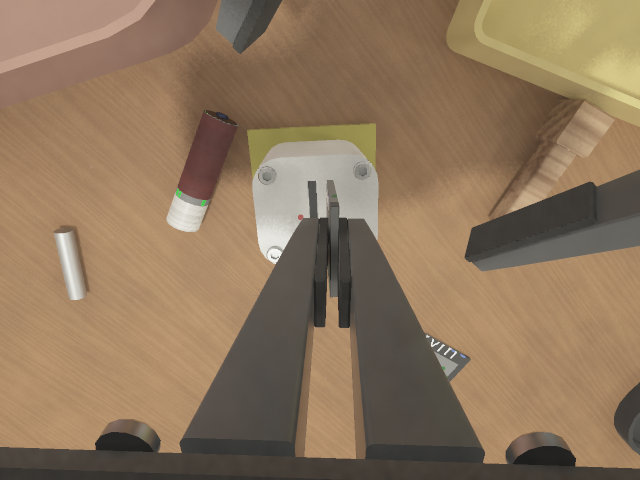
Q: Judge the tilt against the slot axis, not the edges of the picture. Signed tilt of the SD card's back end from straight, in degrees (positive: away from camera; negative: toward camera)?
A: -2°

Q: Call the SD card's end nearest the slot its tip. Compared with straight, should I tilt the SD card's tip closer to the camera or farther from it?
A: Closer to the camera.

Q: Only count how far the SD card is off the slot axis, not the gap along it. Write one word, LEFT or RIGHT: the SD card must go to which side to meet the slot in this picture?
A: LEFT

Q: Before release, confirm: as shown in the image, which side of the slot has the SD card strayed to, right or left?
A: Right

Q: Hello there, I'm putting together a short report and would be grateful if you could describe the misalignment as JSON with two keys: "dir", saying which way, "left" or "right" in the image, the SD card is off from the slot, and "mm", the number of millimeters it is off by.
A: {"dir": "right", "mm": 5}

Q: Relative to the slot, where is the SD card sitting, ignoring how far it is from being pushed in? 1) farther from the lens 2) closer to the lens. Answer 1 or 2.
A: 2

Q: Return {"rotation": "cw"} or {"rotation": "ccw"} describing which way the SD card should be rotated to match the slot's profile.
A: {"rotation": "ccw"}

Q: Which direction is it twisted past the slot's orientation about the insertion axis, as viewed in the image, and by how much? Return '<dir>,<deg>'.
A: clockwise,2
